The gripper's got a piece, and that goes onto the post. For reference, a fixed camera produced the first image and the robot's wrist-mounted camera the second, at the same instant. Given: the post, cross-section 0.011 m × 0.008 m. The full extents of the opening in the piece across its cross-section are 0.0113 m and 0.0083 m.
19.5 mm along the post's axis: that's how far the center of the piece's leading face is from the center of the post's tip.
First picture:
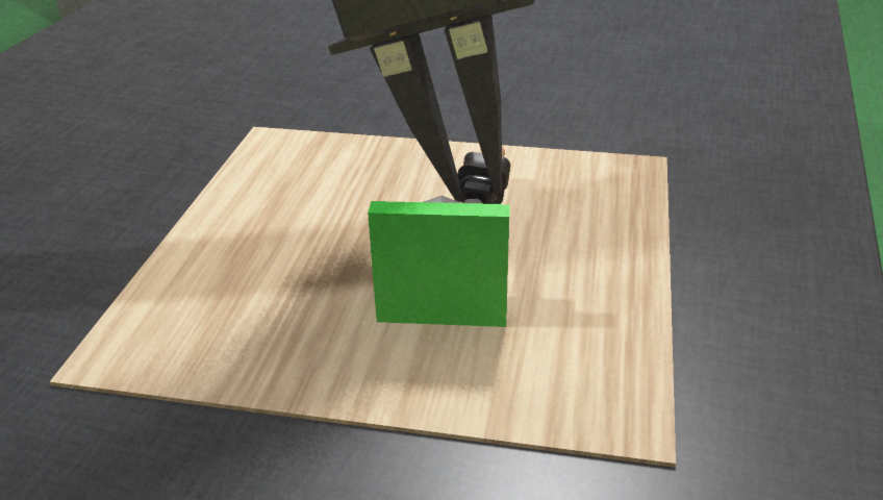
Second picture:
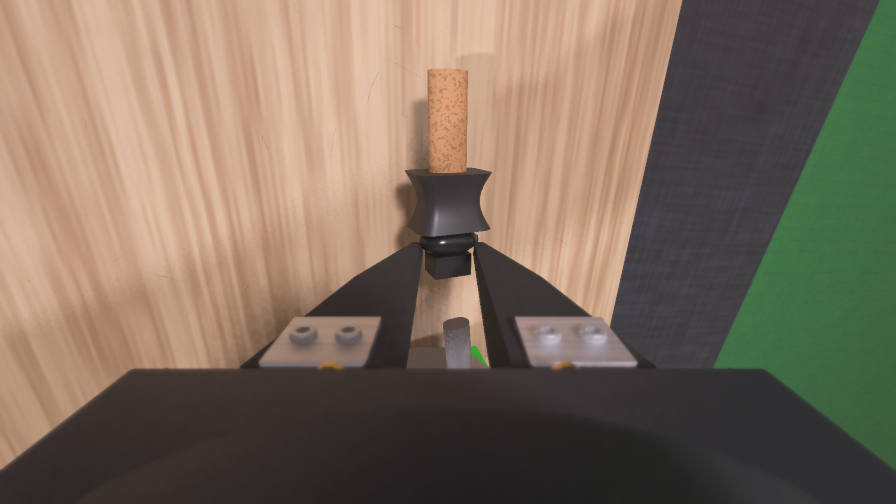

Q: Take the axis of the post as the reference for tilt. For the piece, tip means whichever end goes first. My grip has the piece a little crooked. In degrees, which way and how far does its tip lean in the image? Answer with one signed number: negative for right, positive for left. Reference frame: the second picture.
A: 5°
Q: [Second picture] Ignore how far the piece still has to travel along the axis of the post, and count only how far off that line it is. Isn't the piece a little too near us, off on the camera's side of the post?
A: No
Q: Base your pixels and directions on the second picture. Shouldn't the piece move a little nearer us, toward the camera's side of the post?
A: Yes
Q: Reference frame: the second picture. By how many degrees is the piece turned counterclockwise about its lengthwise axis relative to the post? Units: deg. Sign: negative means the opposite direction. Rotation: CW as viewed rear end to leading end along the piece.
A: +6
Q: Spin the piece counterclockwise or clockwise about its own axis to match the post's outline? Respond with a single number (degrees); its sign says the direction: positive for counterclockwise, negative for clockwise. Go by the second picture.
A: -6
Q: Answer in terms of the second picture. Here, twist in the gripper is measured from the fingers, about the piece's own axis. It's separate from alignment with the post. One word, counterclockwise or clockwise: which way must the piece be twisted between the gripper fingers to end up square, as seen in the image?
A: clockwise
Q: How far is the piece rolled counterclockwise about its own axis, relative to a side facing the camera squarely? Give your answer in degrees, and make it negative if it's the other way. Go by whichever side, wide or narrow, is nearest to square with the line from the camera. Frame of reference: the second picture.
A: +22
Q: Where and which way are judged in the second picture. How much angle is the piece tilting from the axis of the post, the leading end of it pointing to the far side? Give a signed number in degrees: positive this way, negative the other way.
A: -8
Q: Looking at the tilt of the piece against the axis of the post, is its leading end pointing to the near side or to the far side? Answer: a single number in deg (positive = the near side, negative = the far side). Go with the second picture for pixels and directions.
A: +8
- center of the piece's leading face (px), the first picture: (475, 198)
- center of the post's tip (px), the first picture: (473, 204)
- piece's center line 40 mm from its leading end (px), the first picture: (485, 172)
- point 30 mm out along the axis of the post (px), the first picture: (475, 177)
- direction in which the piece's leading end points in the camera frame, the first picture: [-0.20, 0.47, -0.86]
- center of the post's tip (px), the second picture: (456, 323)
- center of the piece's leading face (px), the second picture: (447, 272)
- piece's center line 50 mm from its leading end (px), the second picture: (447, 144)
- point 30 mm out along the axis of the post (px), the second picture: (450, 257)
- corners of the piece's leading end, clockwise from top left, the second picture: (424, 270), (459, 265), (471, 275), (435, 280)
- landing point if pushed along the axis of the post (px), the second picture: (451, 312)
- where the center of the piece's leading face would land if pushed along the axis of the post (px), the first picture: (473, 216)
